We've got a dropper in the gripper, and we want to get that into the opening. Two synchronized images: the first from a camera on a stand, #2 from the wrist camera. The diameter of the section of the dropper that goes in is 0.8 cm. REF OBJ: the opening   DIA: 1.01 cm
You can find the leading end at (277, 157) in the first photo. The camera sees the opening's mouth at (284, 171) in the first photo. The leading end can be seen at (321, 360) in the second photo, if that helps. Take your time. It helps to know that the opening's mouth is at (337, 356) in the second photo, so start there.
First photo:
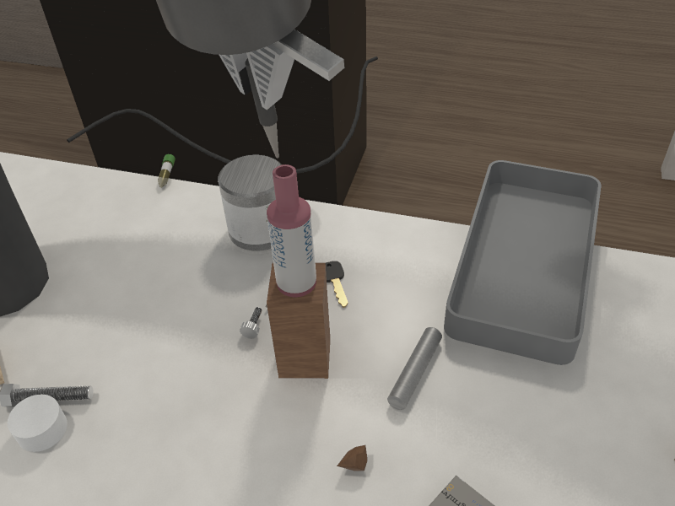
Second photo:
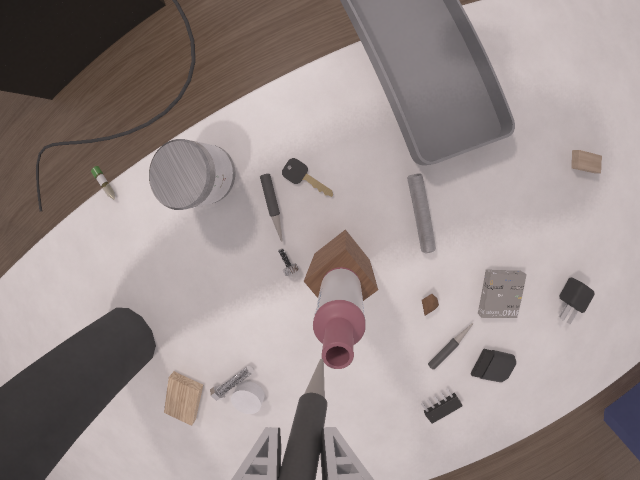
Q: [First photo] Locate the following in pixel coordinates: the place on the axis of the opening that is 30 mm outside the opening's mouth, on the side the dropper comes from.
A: (279, 127)

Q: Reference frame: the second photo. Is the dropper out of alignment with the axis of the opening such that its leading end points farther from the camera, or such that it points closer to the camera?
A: closer

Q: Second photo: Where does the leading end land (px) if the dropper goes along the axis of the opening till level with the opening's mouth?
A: (322, 352)

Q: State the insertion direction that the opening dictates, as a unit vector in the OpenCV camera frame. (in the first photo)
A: [0.04, 0.71, 0.70]

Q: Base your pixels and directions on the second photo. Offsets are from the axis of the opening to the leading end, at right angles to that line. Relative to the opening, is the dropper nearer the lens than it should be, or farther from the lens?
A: Nearer

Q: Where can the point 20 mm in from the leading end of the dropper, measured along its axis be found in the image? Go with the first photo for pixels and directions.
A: (270, 128)

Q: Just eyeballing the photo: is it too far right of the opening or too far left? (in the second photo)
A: It's too far left.

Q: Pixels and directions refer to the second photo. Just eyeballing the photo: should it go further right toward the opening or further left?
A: It should go further right.

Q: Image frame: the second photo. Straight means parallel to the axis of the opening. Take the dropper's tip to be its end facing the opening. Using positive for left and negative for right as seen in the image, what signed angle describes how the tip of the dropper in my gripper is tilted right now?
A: -2°

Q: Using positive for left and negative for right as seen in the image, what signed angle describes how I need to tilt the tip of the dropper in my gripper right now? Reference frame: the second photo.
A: 2°

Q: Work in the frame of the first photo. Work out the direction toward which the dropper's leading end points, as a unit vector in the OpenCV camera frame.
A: [0.13, 0.68, 0.72]

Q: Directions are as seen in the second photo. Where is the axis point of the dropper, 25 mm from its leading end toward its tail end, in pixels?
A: (313, 402)

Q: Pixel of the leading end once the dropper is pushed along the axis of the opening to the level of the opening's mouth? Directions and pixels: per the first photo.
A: (278, 165)

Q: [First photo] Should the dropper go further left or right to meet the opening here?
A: right

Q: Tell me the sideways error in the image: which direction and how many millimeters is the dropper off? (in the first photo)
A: Left, 2.9 mm

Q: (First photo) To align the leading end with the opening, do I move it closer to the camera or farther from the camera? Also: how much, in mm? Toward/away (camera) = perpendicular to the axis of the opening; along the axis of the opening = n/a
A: 5.8 mm closer
